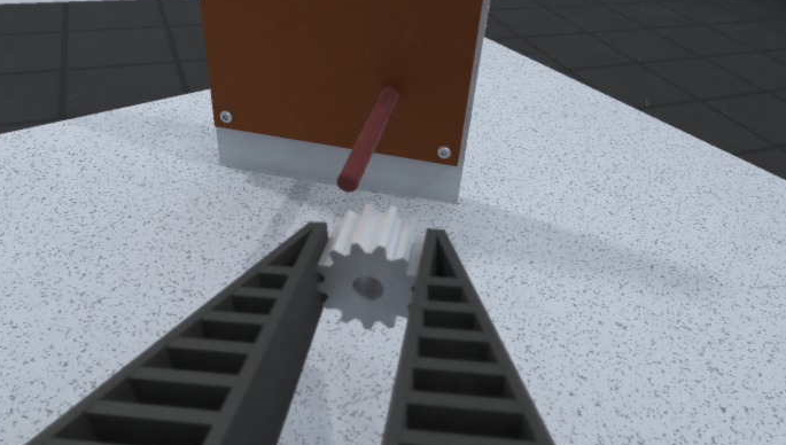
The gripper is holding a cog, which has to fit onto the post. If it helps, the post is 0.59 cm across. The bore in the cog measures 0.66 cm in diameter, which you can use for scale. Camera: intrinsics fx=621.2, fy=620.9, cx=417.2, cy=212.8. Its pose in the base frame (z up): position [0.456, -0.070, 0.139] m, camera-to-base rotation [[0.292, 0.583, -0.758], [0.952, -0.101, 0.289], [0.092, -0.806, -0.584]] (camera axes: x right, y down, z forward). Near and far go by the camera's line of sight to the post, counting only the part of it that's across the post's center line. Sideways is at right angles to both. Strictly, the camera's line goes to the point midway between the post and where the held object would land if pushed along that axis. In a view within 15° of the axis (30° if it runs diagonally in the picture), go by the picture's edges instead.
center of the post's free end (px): [346, 184]
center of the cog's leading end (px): [380, 246]
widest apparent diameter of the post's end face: 17 px
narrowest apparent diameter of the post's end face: 13 px
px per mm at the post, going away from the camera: 3.0
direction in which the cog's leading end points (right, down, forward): [0.12, -0.53, 0.84]
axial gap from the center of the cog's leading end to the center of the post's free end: 27 mm
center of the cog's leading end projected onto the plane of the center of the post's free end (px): [402, 183]
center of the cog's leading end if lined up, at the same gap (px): [316, 246]
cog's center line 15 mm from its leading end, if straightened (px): [365, 289]

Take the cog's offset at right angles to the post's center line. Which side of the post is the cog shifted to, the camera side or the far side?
The camera side, 7 mm.

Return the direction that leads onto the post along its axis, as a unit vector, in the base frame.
[-0.90, 0.45, 0.00]

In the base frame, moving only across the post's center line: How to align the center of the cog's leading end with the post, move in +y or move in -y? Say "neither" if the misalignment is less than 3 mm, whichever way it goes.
-y

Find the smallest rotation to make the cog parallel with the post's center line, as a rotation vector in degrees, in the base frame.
[1, 3, -2]

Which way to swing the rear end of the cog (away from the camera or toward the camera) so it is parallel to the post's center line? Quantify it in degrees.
away, 4 degrees
